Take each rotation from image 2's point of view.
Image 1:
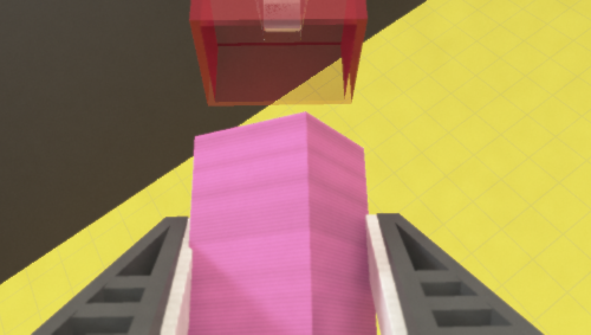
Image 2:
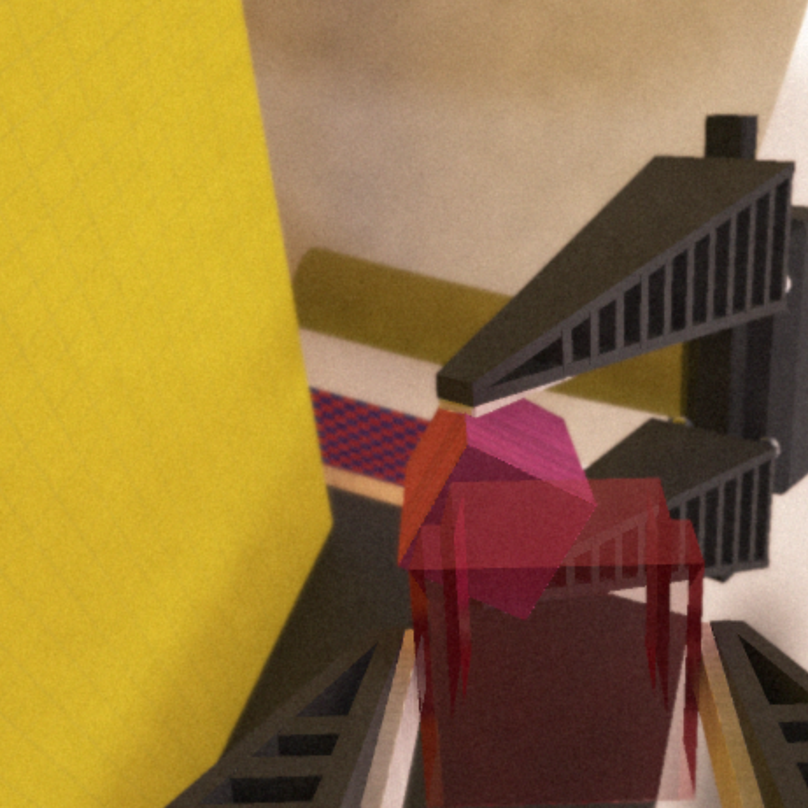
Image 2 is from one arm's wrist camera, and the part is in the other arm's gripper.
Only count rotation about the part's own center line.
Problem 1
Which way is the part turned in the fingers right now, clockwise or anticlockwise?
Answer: clockwise

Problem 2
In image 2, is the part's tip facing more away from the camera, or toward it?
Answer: toward
